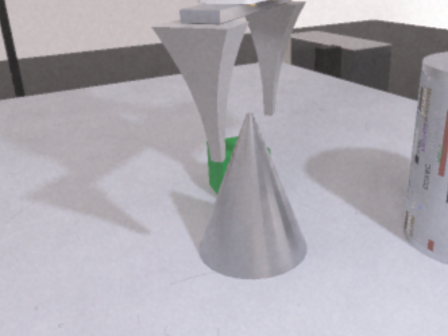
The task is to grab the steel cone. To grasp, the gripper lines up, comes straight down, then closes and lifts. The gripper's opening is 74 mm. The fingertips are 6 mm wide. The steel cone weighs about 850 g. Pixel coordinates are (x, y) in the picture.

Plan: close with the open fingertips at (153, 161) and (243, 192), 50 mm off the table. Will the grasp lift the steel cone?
No
